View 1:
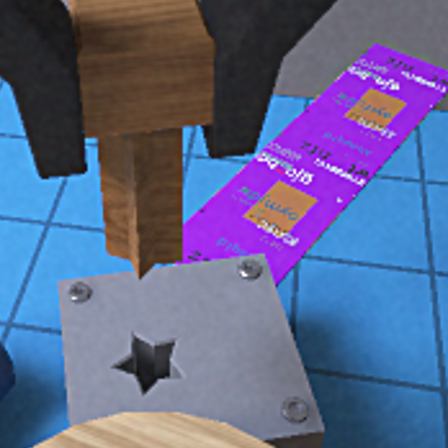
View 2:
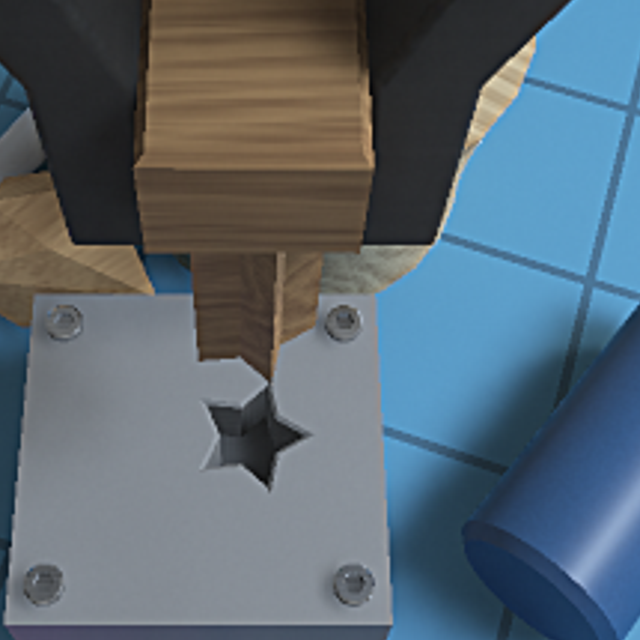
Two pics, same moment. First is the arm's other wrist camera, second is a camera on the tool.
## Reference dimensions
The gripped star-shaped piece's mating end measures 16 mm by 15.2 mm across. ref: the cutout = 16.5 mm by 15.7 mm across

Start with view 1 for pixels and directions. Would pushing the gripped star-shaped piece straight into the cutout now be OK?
Yes. It's lined up and straight, so slide it straight in.
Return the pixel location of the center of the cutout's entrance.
(150, 361)
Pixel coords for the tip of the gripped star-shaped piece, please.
(146, 248)
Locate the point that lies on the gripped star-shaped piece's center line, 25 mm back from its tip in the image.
(142, 162)
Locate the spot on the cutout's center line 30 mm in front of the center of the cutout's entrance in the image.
(147, 283)
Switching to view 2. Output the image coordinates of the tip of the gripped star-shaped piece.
(251, 326)
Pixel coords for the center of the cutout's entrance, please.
(250, 434)
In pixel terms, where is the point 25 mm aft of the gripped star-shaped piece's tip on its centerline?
(251, 236)
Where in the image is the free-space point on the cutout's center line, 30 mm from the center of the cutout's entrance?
(250, 360)
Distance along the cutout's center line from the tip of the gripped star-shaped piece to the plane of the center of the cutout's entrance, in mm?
41.5 mm
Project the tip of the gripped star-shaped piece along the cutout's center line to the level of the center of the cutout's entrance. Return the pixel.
(250, 433)
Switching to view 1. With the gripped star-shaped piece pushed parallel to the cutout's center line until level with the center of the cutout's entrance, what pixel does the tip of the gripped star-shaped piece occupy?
(150, 361)
